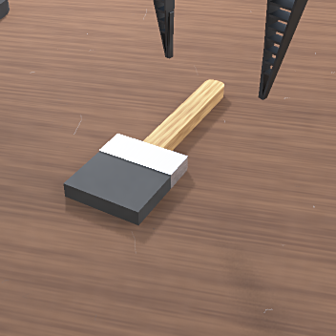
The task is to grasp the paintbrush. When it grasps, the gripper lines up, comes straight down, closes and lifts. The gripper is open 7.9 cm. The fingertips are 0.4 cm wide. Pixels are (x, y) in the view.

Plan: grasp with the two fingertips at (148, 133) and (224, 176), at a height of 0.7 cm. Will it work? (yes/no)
yes
